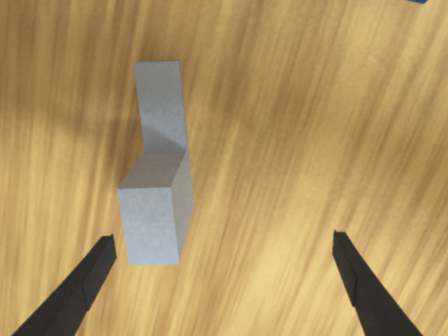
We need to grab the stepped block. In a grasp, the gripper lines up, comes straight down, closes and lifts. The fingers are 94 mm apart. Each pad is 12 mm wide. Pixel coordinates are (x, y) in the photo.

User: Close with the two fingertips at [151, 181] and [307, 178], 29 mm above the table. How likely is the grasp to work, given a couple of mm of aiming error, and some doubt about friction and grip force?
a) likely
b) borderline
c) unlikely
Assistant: c
